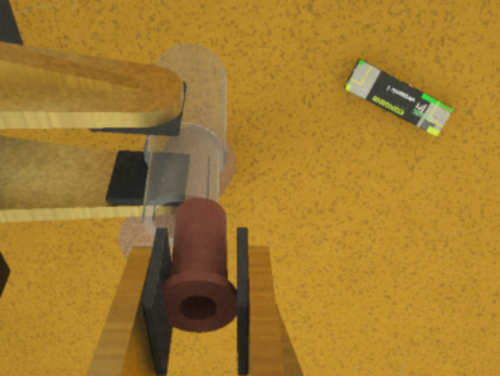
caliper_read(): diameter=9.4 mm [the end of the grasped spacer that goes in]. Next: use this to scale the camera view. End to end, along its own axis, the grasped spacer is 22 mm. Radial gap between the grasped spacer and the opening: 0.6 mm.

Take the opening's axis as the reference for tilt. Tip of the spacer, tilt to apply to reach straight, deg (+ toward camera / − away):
6.7°
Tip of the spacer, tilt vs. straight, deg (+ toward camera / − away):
-6.7°
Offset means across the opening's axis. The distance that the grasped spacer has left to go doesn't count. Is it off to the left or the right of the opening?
right
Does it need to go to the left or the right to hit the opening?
left
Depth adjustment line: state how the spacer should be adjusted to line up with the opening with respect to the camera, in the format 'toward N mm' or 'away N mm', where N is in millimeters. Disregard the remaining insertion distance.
away 4.3 mm
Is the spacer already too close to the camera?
Yes
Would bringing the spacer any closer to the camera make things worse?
Yes
